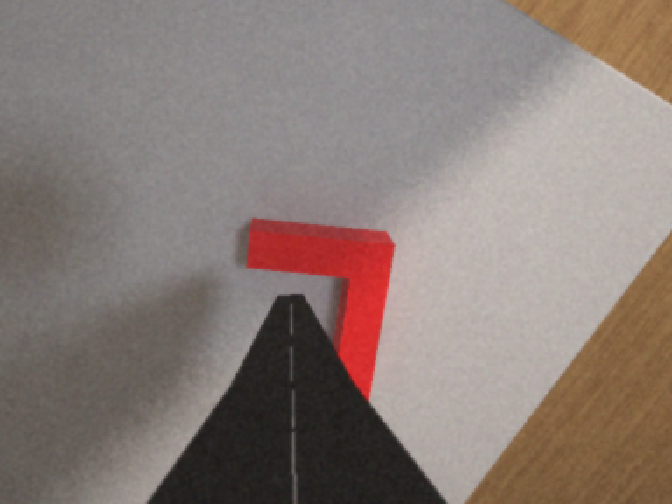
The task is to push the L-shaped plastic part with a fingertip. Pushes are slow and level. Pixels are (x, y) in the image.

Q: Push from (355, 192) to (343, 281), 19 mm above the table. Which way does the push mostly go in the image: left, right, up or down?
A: down

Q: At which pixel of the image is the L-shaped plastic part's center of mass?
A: (338, 291)

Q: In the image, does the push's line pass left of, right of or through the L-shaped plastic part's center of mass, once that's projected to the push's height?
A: Through it

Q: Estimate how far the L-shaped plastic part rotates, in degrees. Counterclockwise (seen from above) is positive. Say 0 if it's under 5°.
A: 0
